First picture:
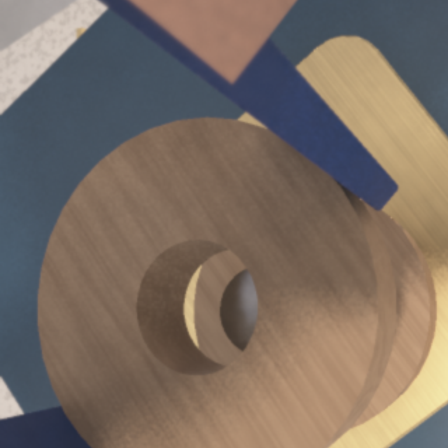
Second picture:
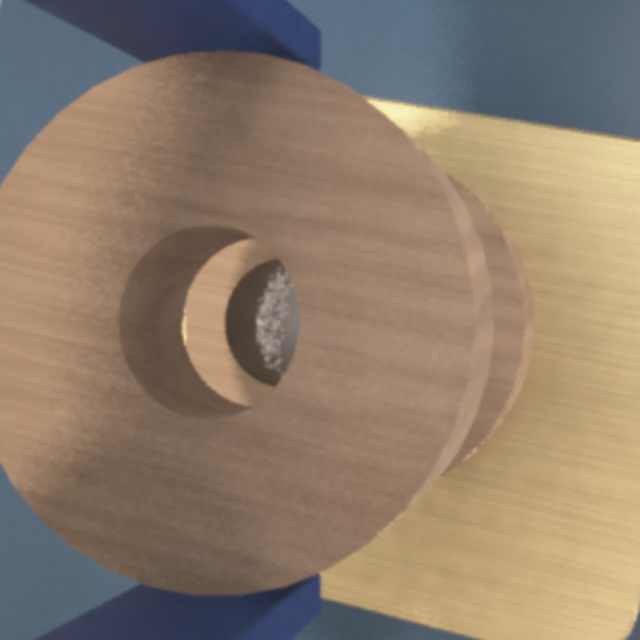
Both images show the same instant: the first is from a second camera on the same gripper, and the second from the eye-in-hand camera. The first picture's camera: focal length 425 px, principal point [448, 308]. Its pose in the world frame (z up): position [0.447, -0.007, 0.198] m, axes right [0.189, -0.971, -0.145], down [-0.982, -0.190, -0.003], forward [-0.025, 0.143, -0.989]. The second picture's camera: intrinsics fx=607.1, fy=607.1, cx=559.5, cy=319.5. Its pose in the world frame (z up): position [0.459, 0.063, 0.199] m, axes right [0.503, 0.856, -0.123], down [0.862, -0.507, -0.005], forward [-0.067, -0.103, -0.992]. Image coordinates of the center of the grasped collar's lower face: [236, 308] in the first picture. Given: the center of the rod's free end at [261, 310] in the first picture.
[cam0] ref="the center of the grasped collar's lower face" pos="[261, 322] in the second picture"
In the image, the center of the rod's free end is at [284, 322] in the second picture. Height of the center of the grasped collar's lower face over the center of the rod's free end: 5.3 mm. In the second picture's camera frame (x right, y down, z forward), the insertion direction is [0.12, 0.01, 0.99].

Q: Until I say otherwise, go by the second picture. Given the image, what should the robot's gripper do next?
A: It's lined up and straight, so guide it straight on.
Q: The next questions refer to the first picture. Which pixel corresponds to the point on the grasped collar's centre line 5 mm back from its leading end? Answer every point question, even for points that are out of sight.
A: [212, 307]
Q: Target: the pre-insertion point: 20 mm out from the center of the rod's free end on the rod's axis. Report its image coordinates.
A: [156, 311]
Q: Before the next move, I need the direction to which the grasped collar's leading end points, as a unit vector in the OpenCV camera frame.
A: [0.16, 0.01, 0.99]
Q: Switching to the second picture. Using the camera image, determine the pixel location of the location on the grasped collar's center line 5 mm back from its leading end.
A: [229, 321]
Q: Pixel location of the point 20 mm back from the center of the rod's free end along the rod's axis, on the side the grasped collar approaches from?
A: [136, 322]
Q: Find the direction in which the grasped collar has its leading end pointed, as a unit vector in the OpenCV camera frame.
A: [0.11, 0.01, 0.99]
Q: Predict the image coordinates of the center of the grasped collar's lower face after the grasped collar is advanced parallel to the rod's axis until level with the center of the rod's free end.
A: [290, 322]
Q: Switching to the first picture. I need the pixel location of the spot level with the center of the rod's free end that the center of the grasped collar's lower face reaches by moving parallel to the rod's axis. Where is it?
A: [258, 308]
